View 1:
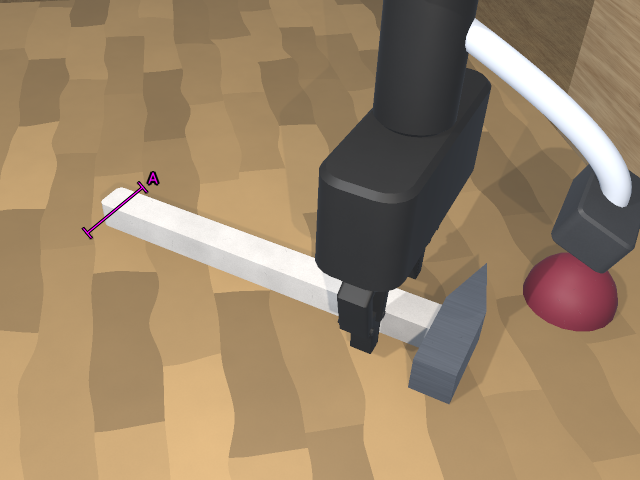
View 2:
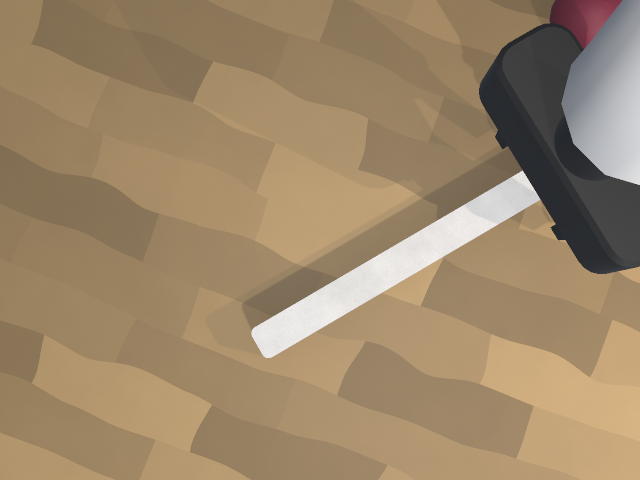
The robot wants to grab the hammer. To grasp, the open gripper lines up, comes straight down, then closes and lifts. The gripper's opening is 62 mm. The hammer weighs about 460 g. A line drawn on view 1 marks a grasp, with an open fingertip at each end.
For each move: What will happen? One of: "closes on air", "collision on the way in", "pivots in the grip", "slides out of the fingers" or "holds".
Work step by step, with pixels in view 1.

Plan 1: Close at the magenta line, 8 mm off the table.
Open fingertips: (87, 233) and (142, 187)
Way in: clear.
The fingers overlap it by 11 mm from their tips.
Width at the pads: 22 mm
Once gripped, the pads press on it head-on.
Weight: about 460 g
Center of mass: (423, 324), 239 mm horizontally from the middle of where it's gripped
That's more twist than the pads can resist.
Answer: pivots in the grip
